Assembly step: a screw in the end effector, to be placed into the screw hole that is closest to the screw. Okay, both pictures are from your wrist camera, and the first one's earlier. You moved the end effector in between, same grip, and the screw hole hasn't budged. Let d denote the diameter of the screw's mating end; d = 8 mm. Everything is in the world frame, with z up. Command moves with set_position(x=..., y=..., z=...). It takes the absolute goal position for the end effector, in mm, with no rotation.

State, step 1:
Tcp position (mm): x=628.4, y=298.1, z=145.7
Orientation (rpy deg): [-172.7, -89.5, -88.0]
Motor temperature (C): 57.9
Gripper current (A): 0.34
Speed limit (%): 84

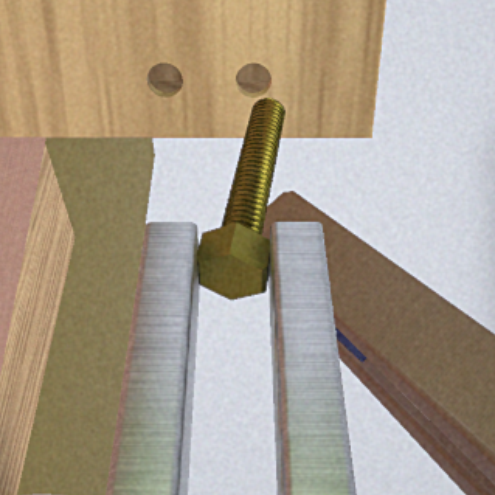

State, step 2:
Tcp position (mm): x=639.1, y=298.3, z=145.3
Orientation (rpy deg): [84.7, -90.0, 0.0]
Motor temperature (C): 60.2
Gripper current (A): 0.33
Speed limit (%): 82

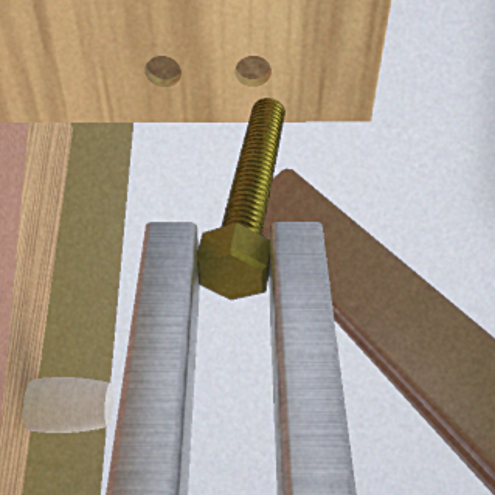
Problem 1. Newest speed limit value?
82%
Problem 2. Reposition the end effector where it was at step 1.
set_position(x=628.4, y=298.1, z=145.7)
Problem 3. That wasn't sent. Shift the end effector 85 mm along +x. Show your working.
Now at x=639.1, y=298.3, z=145.3
Move by x=85.0, y=0.0, z=0.0
x: 639.1 + 85.0 = 724.1
y: 298.3 + 0.0 = 298.3
z: 145.3 + 0.0 = 145.3
Final answer: set_position(x=724.1, y=298.3, z=145.3)
